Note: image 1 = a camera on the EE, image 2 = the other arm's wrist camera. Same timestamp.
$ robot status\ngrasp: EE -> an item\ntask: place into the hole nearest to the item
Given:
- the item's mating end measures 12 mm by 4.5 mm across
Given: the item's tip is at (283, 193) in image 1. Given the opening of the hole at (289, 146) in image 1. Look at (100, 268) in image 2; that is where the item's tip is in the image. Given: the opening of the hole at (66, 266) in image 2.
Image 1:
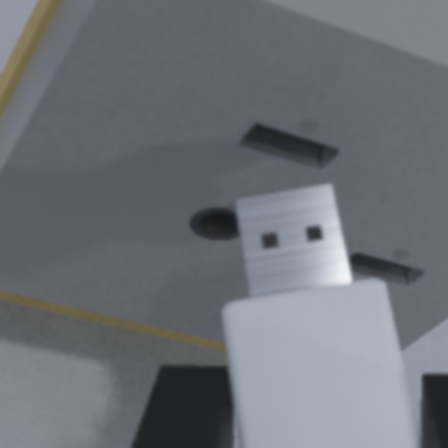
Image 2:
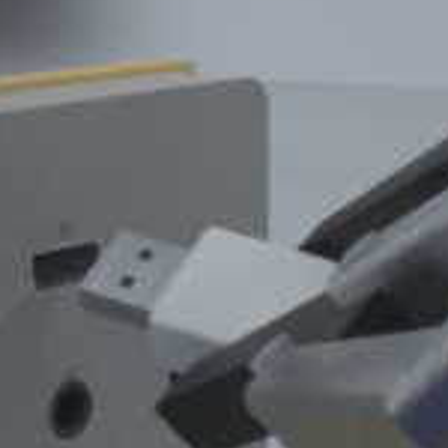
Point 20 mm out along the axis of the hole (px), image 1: (295, 292)
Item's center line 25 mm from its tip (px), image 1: (323, 420)
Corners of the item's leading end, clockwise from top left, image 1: (234, 197), (332, 181), (330, 190), (235, 206)
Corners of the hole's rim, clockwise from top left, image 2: (32, 255), (97, 240), (98, 276), (33, 293)
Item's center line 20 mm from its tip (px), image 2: (236, 311)
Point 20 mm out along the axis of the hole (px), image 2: (175, 286)
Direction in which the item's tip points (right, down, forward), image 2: [-0.87, -0.30, 0.40]
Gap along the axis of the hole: 8.3 mm
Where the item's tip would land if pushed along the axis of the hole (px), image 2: (56, 260)
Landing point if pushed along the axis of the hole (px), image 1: (281, 138)
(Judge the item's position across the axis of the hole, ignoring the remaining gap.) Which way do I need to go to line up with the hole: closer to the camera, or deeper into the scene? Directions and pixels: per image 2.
Deeper into the scene.
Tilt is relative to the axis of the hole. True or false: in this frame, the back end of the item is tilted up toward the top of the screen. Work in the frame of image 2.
False
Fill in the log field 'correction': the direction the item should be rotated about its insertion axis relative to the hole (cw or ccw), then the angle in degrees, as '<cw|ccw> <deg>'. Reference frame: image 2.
cw 30
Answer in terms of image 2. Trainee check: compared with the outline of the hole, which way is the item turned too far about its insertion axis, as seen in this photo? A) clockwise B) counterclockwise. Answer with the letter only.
B
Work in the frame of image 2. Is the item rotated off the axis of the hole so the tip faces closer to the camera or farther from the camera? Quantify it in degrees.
Closer, 19°
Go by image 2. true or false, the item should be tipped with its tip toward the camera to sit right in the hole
false
